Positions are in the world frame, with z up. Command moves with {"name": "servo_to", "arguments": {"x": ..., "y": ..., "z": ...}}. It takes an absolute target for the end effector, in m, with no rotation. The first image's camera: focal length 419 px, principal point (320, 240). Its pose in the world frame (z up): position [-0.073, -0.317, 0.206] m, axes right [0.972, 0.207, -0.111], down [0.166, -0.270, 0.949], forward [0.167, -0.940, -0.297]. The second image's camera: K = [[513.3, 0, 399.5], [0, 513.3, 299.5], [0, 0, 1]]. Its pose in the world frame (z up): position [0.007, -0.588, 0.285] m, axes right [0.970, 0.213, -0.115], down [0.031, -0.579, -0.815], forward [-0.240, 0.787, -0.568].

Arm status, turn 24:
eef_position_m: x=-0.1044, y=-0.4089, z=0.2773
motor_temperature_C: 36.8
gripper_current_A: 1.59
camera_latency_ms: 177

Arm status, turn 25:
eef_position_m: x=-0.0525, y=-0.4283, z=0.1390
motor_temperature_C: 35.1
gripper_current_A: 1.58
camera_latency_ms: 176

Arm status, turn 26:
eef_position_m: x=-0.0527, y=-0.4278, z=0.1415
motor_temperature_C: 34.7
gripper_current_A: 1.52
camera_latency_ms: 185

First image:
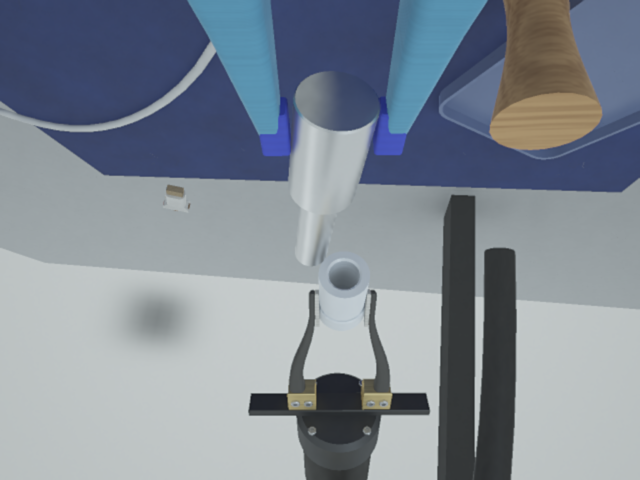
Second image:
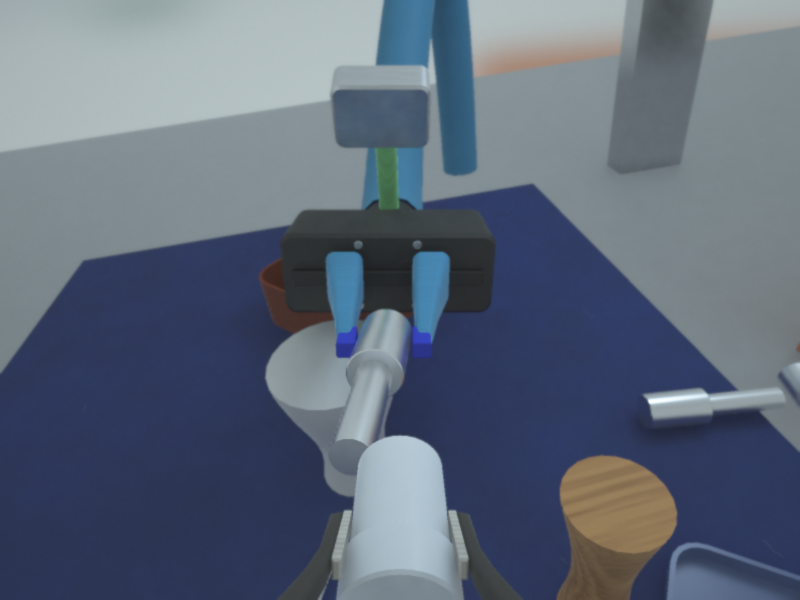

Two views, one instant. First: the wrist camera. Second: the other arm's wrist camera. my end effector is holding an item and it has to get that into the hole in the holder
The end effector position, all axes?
x=-0.0527, y=-0.4278, z=0.1415
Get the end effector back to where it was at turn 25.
{"name": "servo_to", "arguments": {"x": -0.0525, "y": -0.4283, "z": 0.1390}}
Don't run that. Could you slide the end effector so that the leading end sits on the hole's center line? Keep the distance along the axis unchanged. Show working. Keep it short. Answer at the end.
Now at x=-0.0527, y=-0.4278, z=0.1415
Move by x=0.0151, y=0.0045, z=0.0035
x: -0.0527 + 0.0151 = -0.0376
y: -0.4278 + 0.0045 = -0.4233
z: 0.1415 + 0.0035 = 0.1450
Answer: {"name": "servo_to", "arguments": {"x": -0.0376, "y": -0.4233, "z": 0.1450}}
